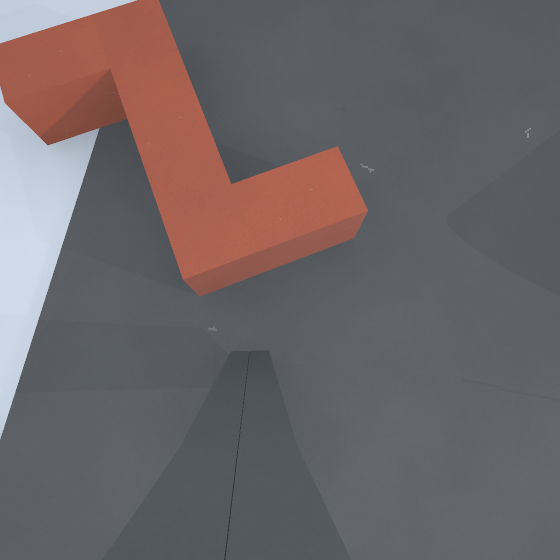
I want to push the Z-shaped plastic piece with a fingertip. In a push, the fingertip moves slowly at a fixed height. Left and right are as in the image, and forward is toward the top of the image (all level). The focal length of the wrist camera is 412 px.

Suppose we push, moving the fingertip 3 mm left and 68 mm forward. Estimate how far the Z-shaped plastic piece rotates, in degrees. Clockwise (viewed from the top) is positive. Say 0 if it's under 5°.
-14
